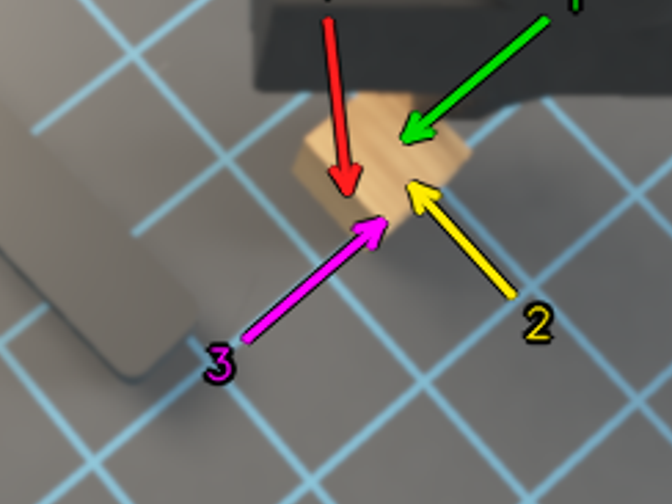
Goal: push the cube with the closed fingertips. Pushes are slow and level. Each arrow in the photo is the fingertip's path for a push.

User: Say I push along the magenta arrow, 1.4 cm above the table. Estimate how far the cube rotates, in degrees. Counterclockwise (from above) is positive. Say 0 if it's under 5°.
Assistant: 37
